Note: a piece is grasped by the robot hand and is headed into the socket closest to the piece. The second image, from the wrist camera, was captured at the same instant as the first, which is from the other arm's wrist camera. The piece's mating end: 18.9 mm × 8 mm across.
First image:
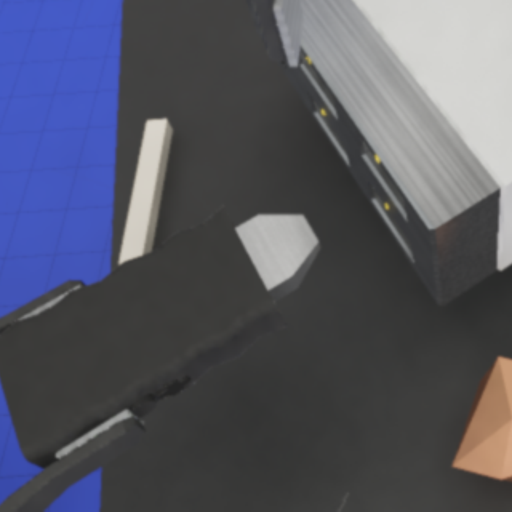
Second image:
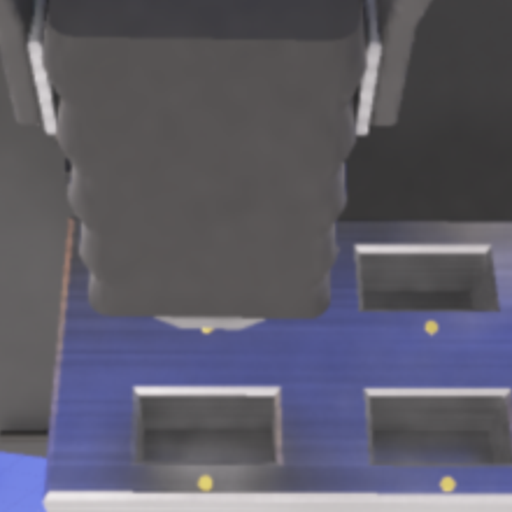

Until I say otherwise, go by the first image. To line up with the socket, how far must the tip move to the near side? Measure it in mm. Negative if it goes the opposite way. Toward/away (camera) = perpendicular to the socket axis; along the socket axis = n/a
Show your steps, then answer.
The first image: tip at [311, 231], socket at [381, 175]
The second image: tip at [211, 316], socket at [206, 425]
Let g be the gap along the axis, d the offset away from the first image's camera, and s the offset downward in the first image
s ≈ 3.1 mm
In the first image it looks 22.0 mm out along the axis: 0.98 g + 0.17 d = 22.0
In the second image it looks 15.1 mm out along the axis: 0.35 g + 0.81 d + 0.46 s = 15.1
Solving: g = 21.1 mm, d = 7.8 mm
Answer: 7.8
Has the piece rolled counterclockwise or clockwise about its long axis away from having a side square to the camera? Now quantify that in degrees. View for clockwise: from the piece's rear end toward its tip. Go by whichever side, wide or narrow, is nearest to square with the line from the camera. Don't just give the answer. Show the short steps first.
Across its tip, its midline runs from [304, 218] to [319, 244]
Square to the camera, that would run from [303, 216] to [320, 246]
So it's rolled about 26° counterclockwise
Answer: 26 deg counterclockwise
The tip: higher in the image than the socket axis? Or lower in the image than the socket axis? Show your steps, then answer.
Tip at [311, 231], socket at [381, 175]
Gap along the axis ≈ 21.0 mm
Pushed straight in, it lands at [382, 189]
Its miss has a component of 12.1 px toward the bottom of the picture
Scale that way ≈ 3.91 px/mm
Offset = 12.1 / 3.91 = 3.1 mm
Answer: lower
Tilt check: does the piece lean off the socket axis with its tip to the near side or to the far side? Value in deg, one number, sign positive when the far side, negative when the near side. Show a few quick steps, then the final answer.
Tip at [311, 231]
50 mm back along its center line: [121, 344]
If it were straight, that would be at [121, 344]
The difference has a component of 0.0 px to the far side
At about 0.79 px/mm, that's 0.0 / 0.79 = 0.0 mm
Its rear end leans asin(0.0 / 50) = 0° that way
Answer: 0
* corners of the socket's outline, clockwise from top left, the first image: [358, 134], [402, 198], [405, 217], [362, 155]
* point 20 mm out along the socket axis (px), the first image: [311, 217]
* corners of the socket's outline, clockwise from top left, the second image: [138, 392], [275, 393], [276, 459], [135, 459]
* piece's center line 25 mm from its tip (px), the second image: [209, 231]
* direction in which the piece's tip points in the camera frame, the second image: [0.00, 0.60, 0.80]
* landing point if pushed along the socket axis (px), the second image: [212, 374]
